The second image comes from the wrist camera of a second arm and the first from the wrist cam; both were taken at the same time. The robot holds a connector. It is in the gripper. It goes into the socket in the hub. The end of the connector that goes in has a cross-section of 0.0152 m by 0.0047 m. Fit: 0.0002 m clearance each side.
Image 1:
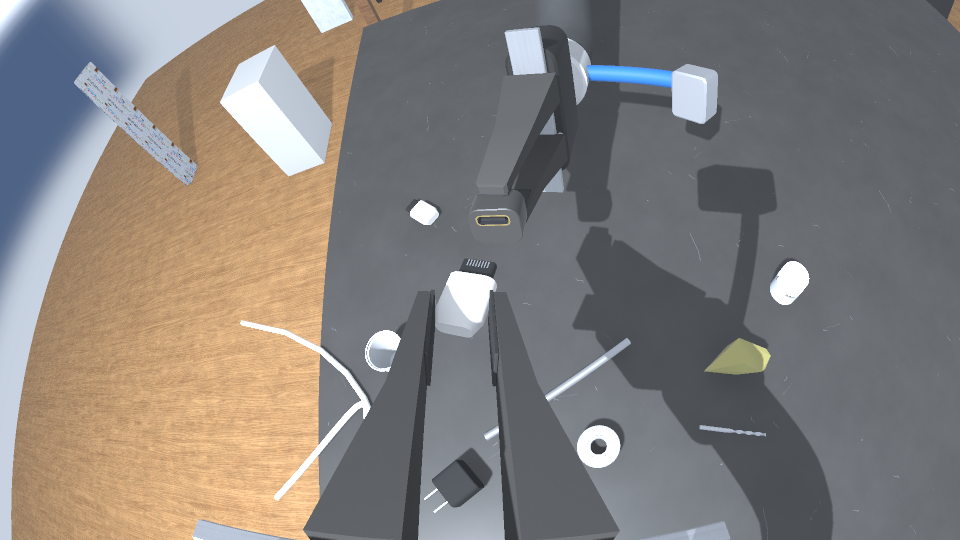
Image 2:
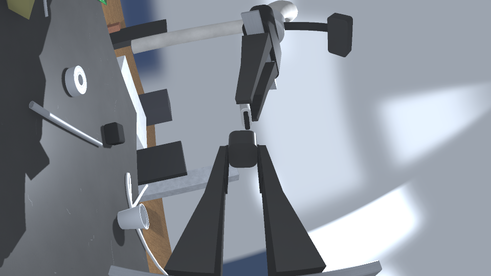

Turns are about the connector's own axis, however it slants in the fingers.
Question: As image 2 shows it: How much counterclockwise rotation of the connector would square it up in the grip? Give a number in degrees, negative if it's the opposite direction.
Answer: 11.3

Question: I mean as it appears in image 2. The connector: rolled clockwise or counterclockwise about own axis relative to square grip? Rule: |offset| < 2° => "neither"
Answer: Clockwise

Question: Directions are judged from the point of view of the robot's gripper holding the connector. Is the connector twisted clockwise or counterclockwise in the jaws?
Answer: Counterclockwise

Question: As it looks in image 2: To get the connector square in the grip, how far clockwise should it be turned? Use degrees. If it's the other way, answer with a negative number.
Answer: -11.3
